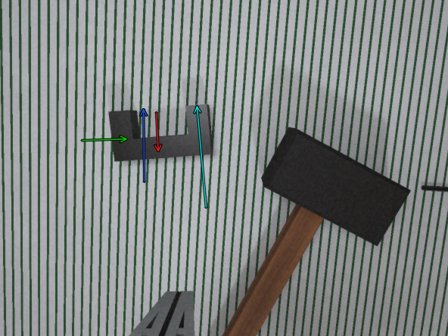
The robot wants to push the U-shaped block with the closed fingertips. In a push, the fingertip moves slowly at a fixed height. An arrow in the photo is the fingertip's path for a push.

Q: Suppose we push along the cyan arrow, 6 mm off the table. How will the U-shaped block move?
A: It slides, and turns counterclockwise by about 45° (seen from above).
